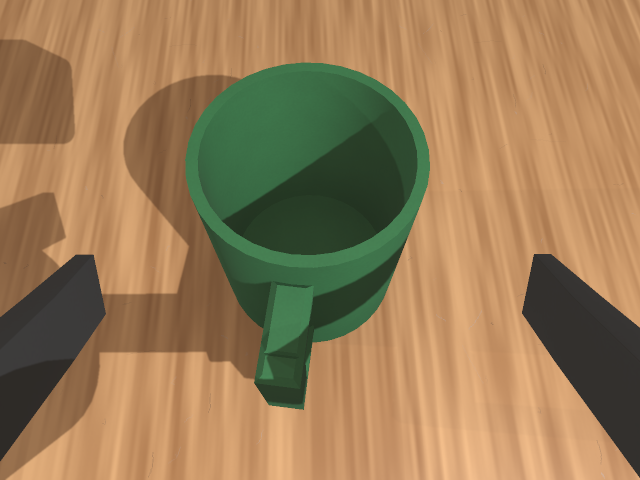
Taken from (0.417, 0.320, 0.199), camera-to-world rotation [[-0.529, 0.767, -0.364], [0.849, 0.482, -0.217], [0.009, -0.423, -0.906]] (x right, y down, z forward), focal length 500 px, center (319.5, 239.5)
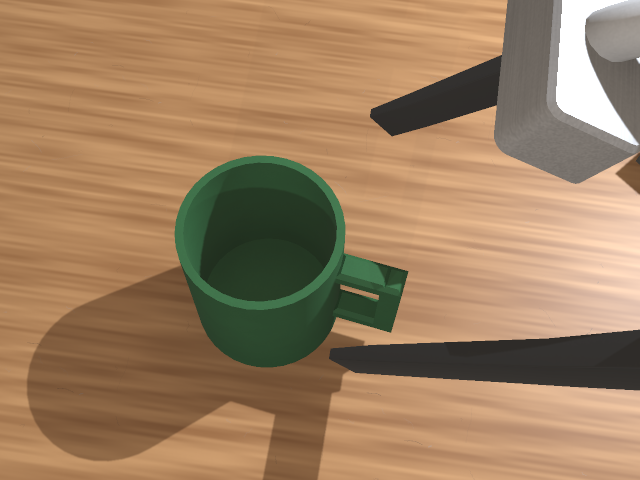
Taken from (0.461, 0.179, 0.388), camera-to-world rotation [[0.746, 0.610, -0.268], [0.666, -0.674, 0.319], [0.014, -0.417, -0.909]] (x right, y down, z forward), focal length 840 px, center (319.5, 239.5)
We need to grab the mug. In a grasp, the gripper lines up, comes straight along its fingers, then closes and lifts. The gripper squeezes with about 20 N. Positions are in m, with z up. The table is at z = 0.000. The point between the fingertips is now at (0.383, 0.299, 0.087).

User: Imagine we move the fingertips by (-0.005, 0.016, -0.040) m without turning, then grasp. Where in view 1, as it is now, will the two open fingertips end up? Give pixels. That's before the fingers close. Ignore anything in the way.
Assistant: (201, 342) and (531, 341)

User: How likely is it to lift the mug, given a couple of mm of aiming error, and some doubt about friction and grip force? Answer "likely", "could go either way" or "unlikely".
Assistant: likely
